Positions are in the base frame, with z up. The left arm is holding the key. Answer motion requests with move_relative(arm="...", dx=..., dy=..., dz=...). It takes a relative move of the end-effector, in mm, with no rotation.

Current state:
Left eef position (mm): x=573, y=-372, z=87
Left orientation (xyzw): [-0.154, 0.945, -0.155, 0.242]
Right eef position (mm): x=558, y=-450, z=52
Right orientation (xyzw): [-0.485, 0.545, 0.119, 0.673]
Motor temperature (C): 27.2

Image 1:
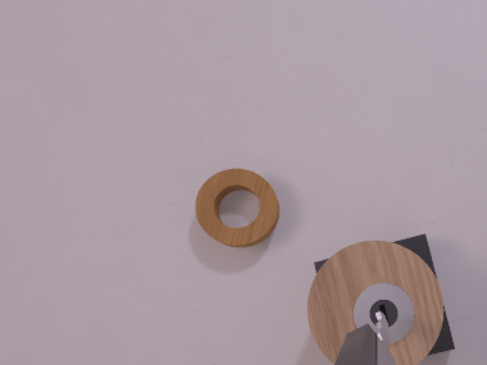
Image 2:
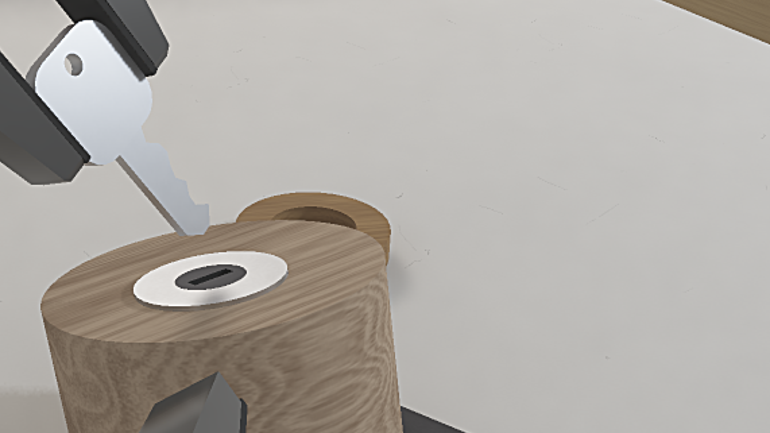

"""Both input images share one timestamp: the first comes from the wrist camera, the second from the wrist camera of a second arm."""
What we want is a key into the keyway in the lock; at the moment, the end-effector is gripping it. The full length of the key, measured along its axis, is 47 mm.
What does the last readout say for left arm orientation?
[-0.154, 0.945, -0.155, 0.242]
